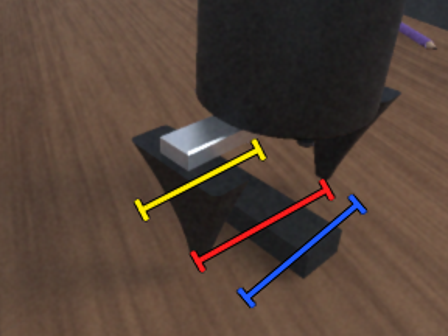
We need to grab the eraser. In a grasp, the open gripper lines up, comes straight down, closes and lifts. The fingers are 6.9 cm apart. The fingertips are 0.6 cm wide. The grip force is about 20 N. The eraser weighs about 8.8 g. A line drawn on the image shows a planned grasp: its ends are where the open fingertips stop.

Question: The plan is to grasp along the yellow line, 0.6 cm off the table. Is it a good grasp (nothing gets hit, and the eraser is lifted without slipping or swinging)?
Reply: No
